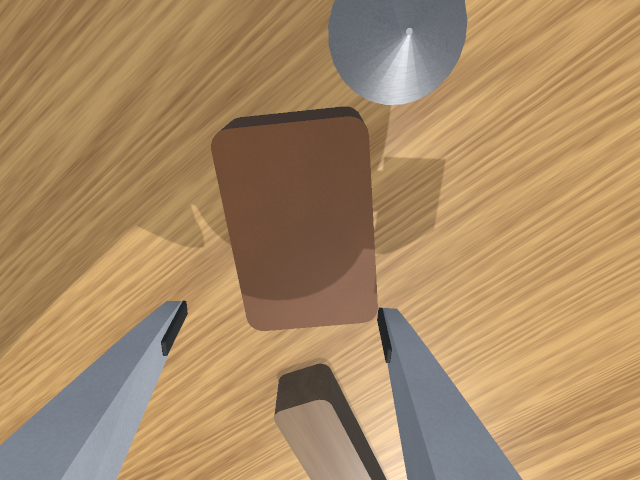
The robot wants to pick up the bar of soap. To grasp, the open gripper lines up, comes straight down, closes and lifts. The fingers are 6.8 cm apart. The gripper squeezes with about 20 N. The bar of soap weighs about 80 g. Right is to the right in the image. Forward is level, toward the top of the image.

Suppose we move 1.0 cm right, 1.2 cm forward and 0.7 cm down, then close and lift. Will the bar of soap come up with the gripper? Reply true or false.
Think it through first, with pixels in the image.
Open fingertips: (215, 266) and (403, 273)
Their height above the table: 3.0 cm
Way in: clear.
Between the pads: nothing. They close 0.6 cm short of it.
Answer: false
